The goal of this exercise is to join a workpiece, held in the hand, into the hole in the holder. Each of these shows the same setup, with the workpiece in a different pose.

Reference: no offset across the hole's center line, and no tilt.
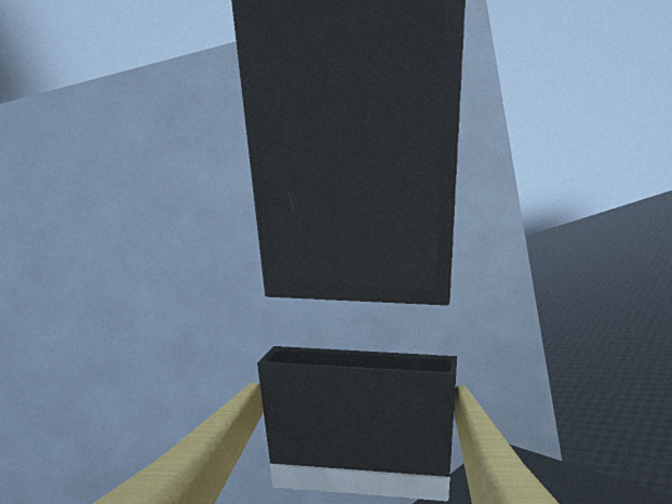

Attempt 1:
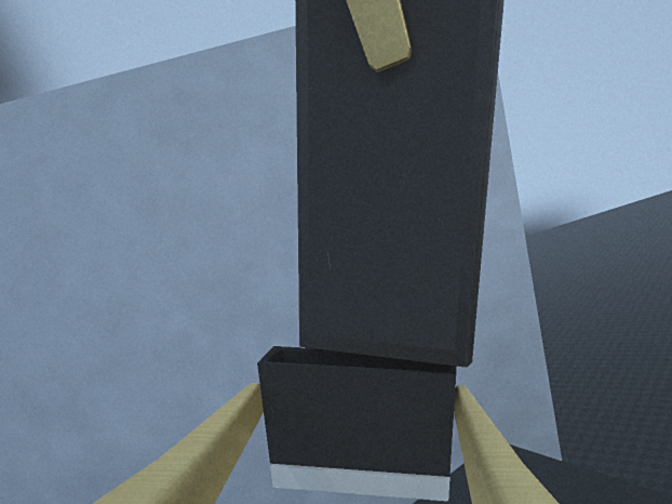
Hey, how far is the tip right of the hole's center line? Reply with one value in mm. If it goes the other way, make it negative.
+8.0
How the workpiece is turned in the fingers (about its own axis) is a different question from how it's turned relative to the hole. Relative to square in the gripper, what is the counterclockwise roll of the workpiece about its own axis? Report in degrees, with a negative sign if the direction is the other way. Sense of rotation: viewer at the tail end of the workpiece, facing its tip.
-12
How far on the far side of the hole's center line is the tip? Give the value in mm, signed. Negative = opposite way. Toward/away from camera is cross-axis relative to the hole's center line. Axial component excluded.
-3.1

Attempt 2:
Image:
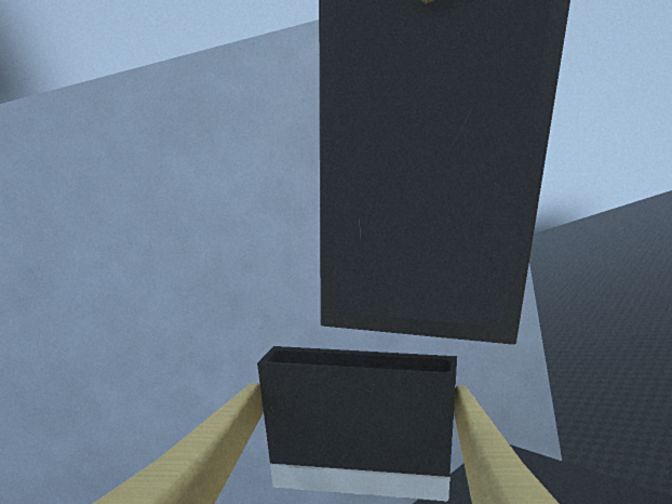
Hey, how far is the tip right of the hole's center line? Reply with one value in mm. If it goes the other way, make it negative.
+19.1
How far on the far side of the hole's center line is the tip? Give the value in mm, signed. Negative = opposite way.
-13.6

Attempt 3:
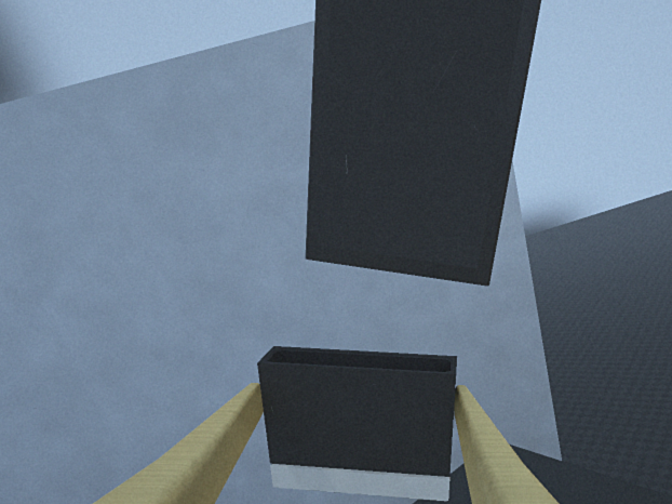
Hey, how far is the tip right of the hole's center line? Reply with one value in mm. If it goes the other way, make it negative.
+13.1
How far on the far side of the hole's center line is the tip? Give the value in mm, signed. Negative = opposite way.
+3.0

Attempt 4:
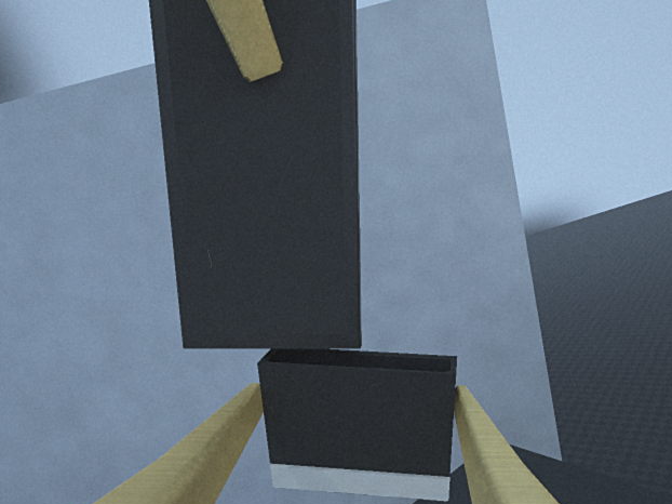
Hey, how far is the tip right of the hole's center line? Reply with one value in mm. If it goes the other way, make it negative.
-28.6
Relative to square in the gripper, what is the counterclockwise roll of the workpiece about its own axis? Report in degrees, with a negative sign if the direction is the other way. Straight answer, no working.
-22
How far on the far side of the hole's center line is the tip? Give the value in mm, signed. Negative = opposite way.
+8.9

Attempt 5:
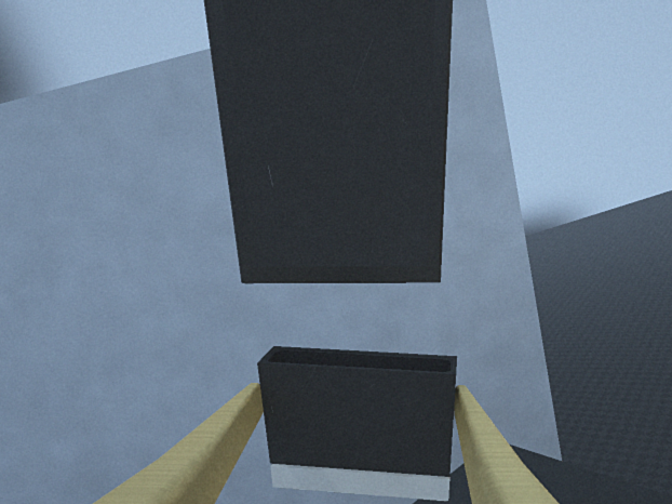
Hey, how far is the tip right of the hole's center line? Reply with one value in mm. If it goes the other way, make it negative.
-4.4
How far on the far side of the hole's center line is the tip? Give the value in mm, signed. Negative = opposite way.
-5.5

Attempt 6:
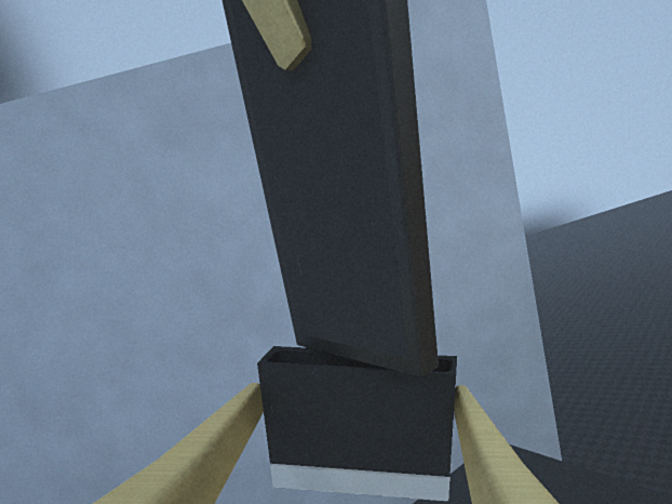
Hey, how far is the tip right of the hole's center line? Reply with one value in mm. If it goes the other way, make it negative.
+0.6
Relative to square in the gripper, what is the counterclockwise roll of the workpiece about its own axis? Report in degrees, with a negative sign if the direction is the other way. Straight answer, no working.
0
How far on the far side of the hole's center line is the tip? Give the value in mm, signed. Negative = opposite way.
-3.2
